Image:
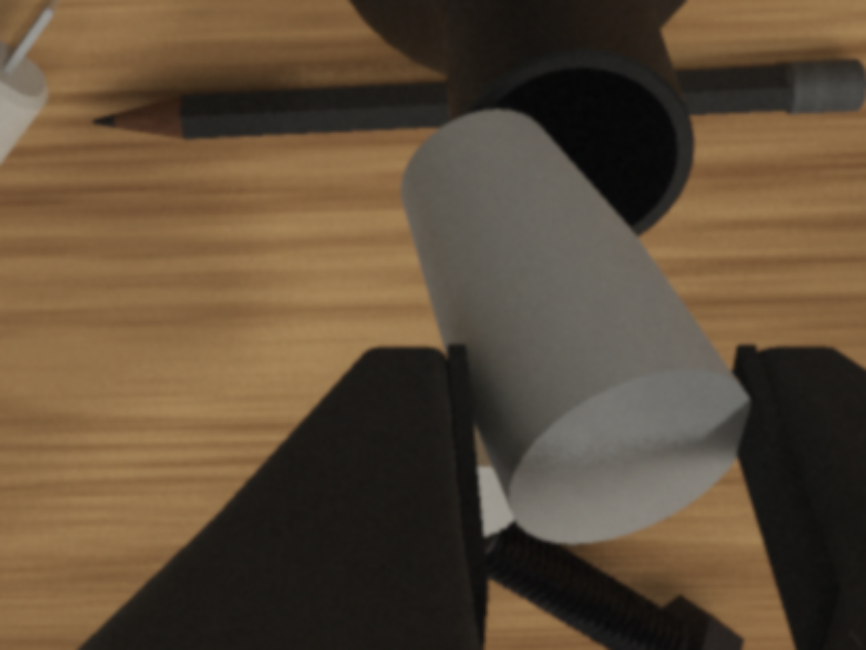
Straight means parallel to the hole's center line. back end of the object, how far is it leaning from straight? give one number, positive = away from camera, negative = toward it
+12°

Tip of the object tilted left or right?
Left

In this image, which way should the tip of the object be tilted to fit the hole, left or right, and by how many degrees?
Right, 16 degrees

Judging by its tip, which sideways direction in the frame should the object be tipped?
Right

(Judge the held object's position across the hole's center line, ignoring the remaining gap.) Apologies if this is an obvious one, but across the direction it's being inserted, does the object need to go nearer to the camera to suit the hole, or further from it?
further

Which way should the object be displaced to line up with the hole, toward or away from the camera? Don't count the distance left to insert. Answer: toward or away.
away

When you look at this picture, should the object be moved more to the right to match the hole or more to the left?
right
